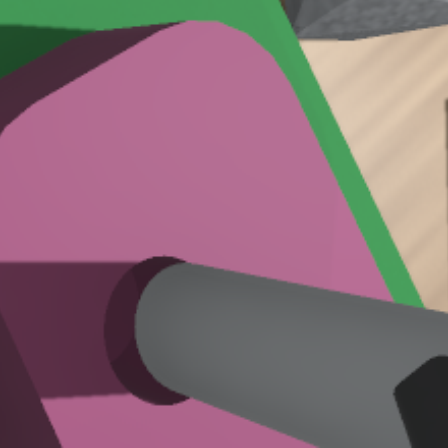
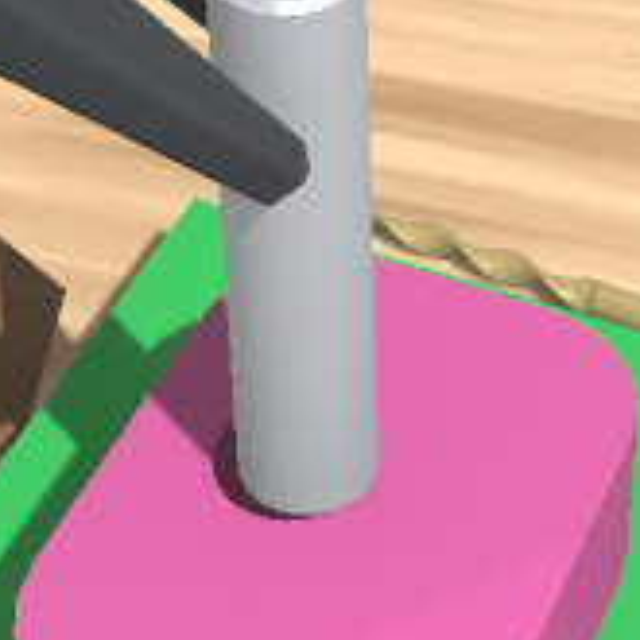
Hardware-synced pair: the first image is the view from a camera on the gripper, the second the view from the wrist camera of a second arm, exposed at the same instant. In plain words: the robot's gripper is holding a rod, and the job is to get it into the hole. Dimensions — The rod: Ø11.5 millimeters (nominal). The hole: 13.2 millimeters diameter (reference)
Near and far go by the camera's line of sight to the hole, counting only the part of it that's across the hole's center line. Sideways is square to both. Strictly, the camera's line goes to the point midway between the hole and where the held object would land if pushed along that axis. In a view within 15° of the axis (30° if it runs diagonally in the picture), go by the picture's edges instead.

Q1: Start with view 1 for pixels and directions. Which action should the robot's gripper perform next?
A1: Swing the rod's back end 2° away from the camera, pivoting on its leading end. Shift the rod 0.8 mm down in the image and 1.8 mm towards the camera. Then slide it straight in.
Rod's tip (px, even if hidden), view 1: (184, 326)
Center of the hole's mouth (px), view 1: (164, 329)
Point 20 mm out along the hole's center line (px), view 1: (316, 378)
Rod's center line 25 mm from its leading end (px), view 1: (378, 382)
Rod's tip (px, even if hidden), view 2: (308, 467)
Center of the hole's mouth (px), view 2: (291, 458)
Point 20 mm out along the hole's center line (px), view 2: (283, 282)
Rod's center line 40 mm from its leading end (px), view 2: (290, 78)
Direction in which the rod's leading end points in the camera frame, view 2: [0.02, 0.84, 0.54]
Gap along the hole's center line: 0.4 mm
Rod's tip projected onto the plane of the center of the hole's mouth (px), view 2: (308, 470)
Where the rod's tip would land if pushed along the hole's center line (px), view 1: (182, 325)
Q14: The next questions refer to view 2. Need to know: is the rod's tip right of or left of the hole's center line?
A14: Right
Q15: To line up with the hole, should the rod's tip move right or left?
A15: Left
